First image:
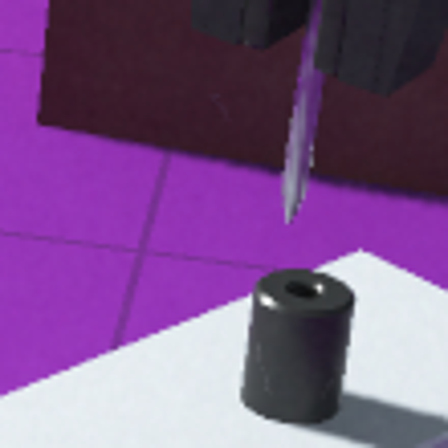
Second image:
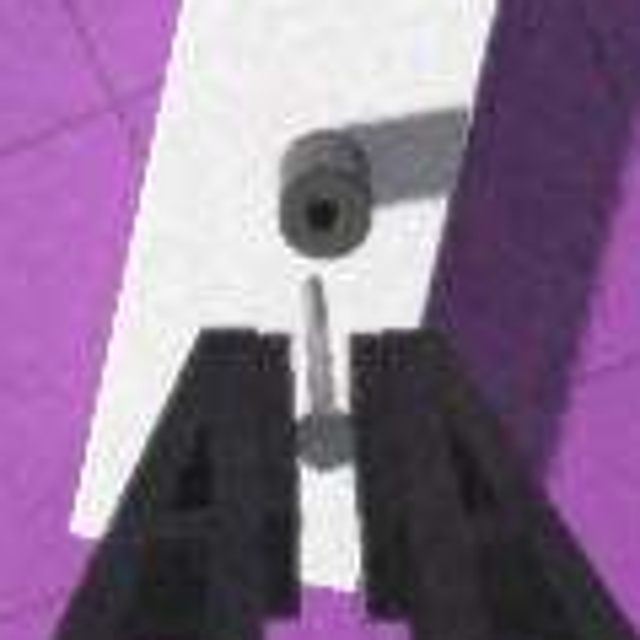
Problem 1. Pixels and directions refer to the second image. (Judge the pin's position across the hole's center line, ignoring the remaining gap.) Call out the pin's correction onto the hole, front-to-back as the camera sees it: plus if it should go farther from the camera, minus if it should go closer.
-2 mm
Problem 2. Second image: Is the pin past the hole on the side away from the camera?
Yes
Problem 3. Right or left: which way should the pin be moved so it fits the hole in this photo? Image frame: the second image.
right
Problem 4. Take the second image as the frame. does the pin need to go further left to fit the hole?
no
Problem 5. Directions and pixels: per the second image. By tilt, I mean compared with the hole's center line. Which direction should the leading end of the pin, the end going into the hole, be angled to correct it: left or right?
right
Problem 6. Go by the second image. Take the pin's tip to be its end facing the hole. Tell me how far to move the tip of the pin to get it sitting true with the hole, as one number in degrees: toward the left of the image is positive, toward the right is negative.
-2°
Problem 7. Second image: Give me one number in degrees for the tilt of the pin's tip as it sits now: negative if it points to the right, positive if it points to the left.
+2°
